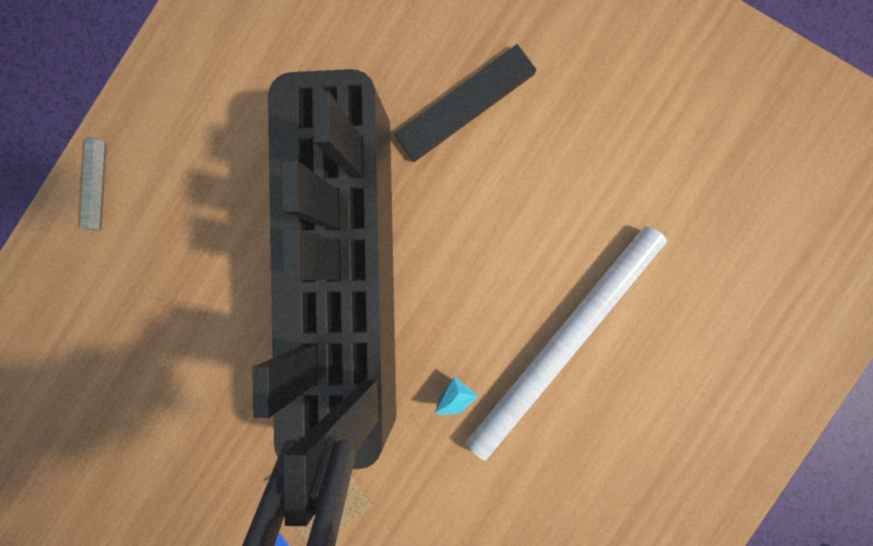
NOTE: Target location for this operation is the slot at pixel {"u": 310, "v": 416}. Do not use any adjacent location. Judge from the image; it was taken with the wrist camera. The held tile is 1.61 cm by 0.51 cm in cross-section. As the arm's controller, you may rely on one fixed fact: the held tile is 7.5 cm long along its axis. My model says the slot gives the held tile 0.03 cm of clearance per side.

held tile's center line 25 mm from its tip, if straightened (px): [356, 420]
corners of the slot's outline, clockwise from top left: [303, 396], [316, 396], [317, 436], [304, 436]

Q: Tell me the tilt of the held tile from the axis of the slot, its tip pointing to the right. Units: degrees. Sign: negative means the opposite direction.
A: 2

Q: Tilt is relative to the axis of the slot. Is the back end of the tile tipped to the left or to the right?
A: left
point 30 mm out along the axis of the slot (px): [281, 443]
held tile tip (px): [371, 400]
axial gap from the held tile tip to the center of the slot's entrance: 6.5 mm

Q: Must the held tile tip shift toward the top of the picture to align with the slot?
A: no

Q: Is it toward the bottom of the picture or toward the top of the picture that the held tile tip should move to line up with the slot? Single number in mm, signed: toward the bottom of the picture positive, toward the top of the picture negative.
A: 8.9
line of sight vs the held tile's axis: 20°

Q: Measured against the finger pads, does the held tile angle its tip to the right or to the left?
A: right

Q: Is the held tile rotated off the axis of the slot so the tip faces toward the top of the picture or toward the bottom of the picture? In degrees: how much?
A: 0°
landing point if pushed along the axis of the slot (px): [374, 395]
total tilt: 2°
